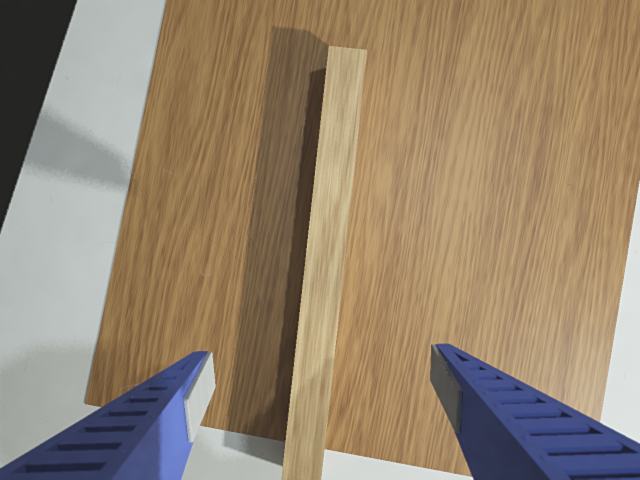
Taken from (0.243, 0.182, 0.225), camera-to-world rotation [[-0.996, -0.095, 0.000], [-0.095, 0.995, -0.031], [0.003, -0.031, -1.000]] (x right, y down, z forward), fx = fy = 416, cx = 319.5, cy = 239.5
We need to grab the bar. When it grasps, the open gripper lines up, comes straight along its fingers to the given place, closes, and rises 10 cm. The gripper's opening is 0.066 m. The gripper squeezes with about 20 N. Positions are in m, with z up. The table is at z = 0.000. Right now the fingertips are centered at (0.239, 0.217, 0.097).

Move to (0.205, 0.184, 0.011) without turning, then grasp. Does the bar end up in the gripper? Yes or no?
No

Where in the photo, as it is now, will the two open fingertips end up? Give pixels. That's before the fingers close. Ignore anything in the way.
(329, 265) and (457, 262)
